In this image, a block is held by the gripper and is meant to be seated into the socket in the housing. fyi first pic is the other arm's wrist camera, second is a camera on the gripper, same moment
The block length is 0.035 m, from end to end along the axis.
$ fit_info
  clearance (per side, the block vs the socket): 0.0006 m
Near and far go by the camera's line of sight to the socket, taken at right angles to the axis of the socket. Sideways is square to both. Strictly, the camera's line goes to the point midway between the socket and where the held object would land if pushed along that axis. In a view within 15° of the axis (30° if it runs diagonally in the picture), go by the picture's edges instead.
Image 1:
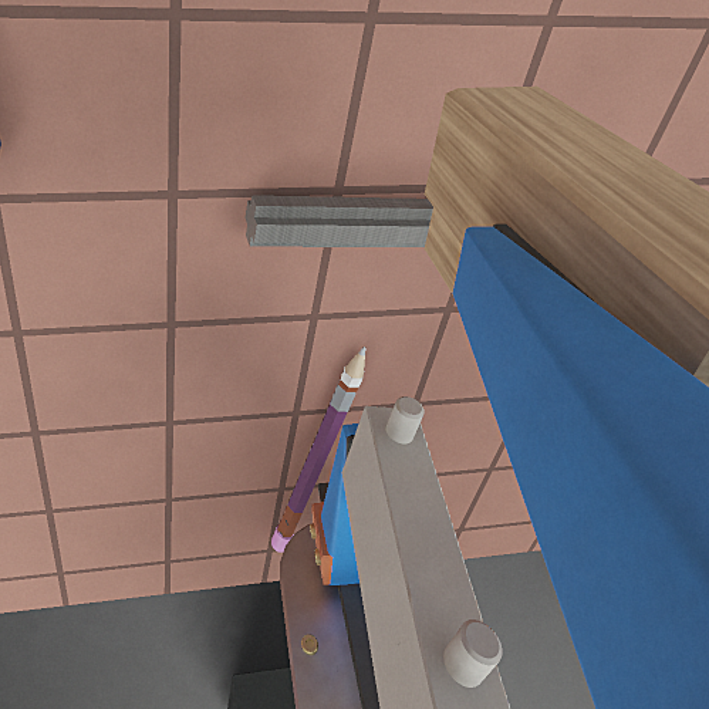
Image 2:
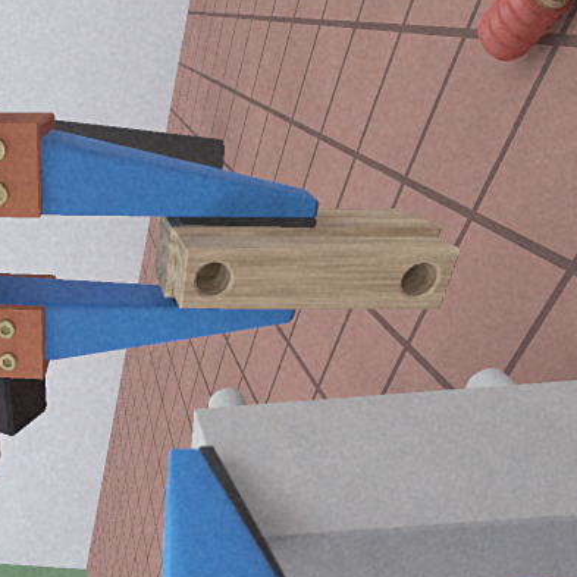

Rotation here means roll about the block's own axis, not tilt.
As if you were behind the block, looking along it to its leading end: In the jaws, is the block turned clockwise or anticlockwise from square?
anticlockwise
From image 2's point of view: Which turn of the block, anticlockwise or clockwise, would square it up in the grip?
clockwise
